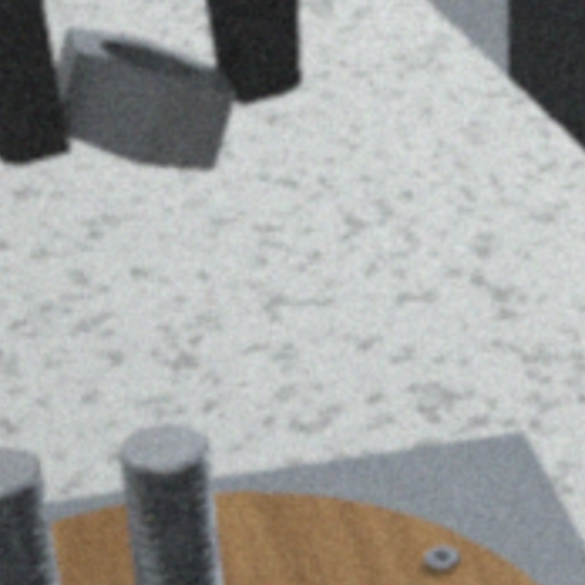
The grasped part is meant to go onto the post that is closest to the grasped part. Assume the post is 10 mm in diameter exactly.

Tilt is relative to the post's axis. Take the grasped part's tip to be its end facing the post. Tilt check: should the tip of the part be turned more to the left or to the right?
right
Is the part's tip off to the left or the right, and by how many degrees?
The left, 21°
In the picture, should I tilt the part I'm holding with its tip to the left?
No
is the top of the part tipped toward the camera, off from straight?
no
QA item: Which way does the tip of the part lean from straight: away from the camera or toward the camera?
The tip leans 8° toward the camera.
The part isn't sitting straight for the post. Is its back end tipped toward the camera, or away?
Away
